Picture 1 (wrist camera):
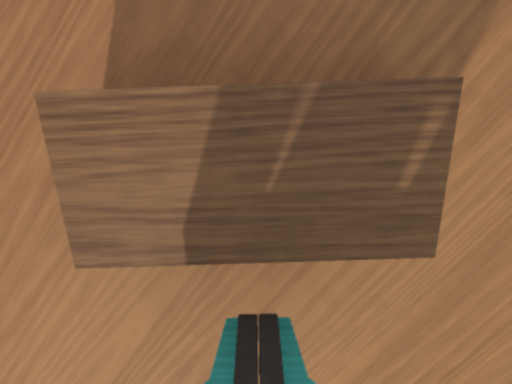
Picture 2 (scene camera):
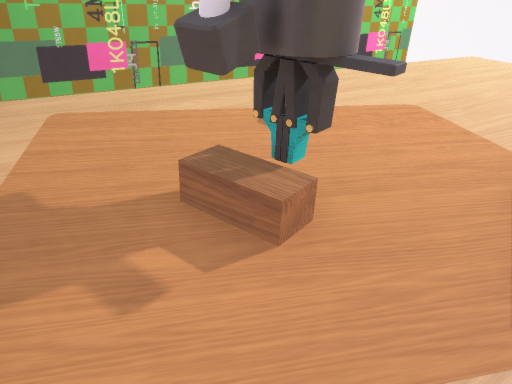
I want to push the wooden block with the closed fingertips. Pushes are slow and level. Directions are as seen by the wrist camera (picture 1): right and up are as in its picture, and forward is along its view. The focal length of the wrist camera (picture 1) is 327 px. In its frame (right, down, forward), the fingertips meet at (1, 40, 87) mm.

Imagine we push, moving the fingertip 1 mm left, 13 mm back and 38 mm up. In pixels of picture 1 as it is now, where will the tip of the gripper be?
(255, 203)

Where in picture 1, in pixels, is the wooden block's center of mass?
(251, 164)

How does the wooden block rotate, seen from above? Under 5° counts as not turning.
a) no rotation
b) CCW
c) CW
a

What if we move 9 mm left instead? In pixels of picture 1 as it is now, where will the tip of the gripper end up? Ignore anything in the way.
(224, 343)
